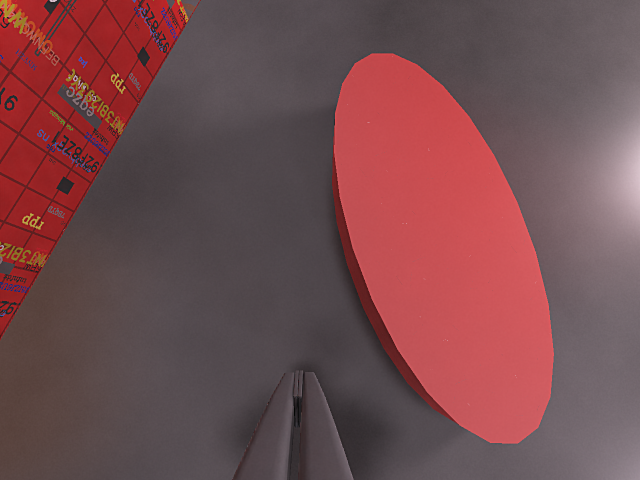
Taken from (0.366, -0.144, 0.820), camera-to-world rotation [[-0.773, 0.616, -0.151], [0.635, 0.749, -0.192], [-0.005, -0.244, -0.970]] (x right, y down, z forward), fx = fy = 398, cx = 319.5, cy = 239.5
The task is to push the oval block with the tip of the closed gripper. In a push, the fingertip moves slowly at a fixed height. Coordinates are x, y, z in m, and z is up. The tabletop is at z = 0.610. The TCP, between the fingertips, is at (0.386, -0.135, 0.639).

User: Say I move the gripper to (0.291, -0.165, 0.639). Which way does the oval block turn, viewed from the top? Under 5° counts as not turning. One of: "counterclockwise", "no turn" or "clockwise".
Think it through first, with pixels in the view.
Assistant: The push goes from (299, 385) to (416, 202).
In the view, it goes mostly up.
The center of mass is at (424, 235). Projected to the push's height, it's at (430, 230).
The push's line passes left of the center of mass.
Pushing up, left of the center of mass, turns it clockwise.
Answer: clockwise

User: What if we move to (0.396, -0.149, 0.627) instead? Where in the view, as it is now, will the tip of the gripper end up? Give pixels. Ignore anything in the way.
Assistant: (266, 373)
